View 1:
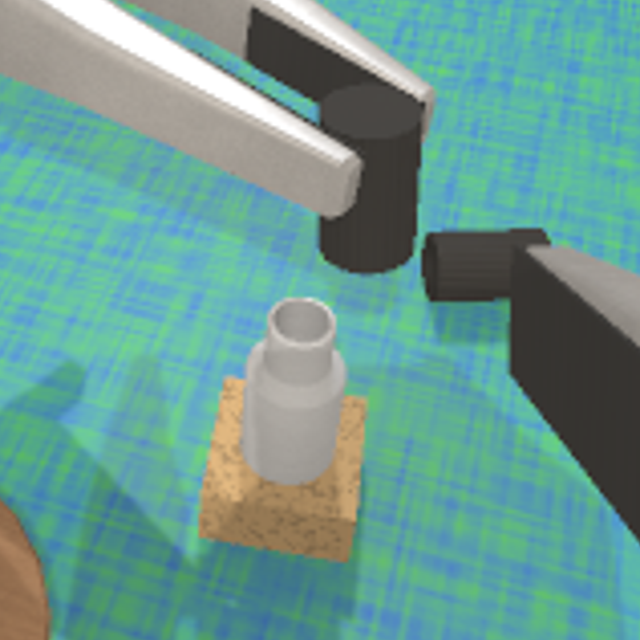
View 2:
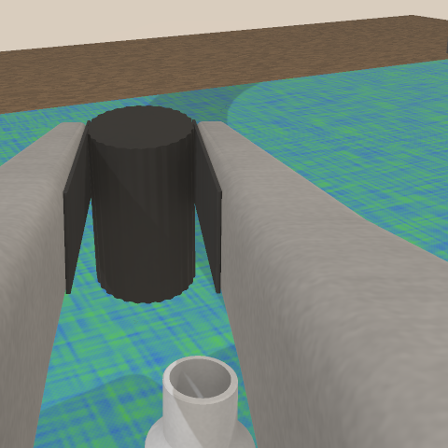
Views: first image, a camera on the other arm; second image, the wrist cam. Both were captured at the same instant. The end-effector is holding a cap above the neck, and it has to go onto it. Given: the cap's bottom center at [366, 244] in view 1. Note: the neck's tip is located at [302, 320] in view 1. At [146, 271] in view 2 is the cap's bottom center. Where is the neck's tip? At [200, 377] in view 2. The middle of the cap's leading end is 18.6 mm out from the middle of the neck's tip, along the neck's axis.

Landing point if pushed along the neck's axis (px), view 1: [355, 310]
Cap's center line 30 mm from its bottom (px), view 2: [140, 128]
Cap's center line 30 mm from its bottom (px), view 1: [370, 113]
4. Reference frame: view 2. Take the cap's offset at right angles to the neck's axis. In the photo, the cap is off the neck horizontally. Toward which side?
The left side
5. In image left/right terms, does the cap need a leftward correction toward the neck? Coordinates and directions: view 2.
No
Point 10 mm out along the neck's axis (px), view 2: [200, 330]
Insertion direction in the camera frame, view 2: [0.02, 0.97, 0.23]
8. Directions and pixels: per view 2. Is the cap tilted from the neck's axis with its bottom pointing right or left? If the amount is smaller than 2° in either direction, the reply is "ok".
ok
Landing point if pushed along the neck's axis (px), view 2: [147, 357]
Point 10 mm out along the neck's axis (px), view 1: [306, 286]
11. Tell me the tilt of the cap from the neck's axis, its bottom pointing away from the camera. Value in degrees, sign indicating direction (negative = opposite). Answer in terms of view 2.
7
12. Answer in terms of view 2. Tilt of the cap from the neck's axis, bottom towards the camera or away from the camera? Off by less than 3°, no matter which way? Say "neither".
Away
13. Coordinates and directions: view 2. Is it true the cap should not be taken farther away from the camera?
Yes
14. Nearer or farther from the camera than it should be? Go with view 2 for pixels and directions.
farther
